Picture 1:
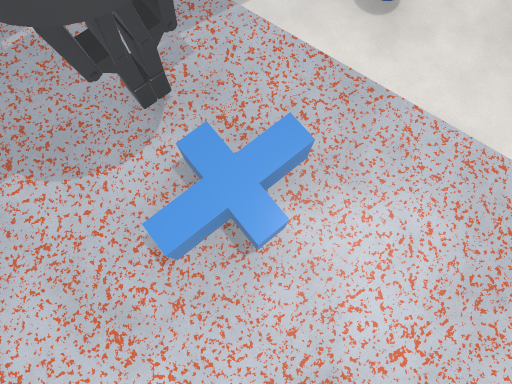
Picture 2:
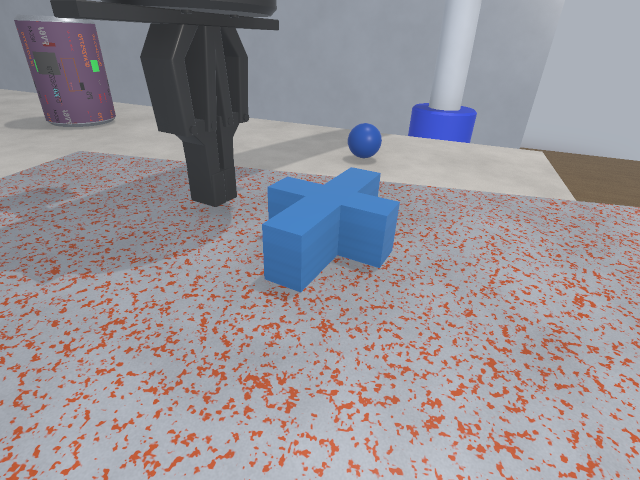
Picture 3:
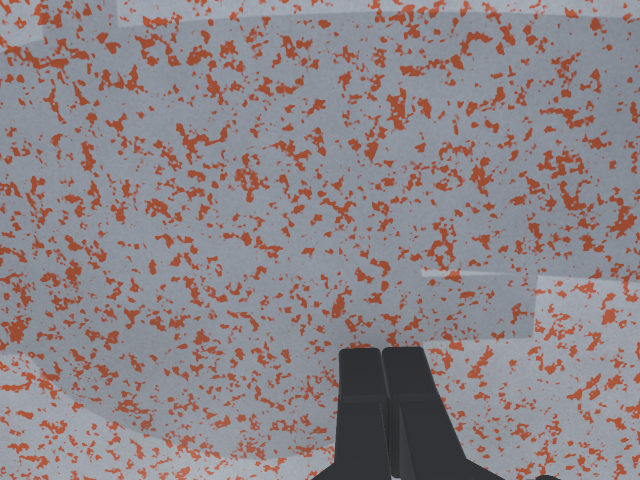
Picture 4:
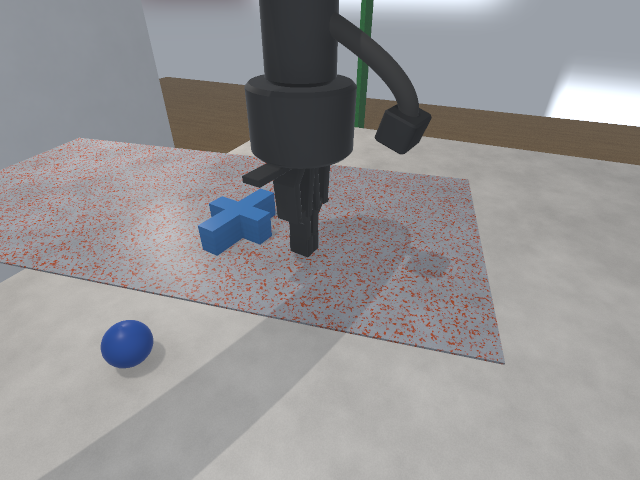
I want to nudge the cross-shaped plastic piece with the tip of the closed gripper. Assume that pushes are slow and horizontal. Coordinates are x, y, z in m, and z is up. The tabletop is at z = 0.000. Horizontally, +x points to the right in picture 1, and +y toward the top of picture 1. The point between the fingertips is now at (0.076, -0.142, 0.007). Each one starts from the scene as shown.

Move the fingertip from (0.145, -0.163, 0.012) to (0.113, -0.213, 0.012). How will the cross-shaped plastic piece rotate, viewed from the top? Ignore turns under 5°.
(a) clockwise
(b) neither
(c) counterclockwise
c

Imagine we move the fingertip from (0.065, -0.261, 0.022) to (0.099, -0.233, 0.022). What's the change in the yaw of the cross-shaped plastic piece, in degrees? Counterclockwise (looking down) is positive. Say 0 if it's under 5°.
0

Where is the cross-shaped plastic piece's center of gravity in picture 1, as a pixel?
(232, 187)
